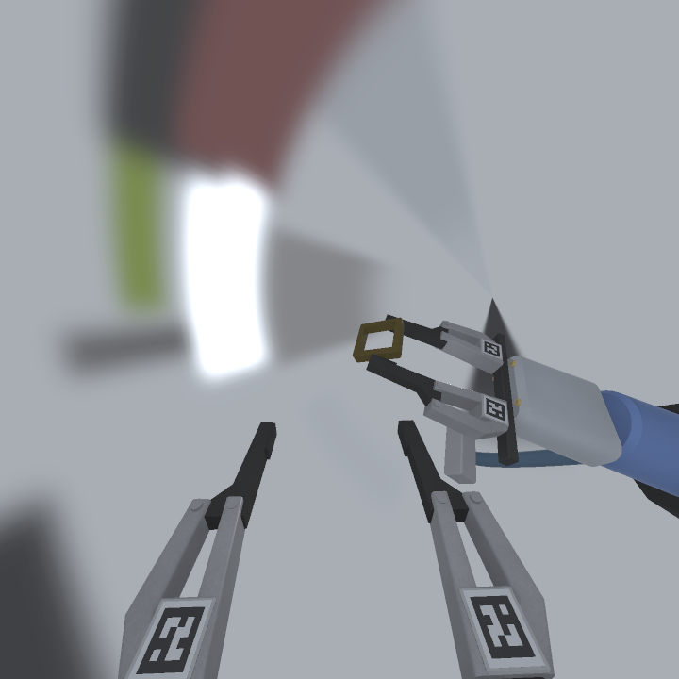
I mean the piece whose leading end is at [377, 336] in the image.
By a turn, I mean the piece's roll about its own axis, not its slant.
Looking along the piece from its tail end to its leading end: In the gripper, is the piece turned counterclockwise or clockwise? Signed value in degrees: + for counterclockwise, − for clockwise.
-6

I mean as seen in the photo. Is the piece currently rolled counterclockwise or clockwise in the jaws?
Counterclockwise

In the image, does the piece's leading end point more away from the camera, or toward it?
Toward
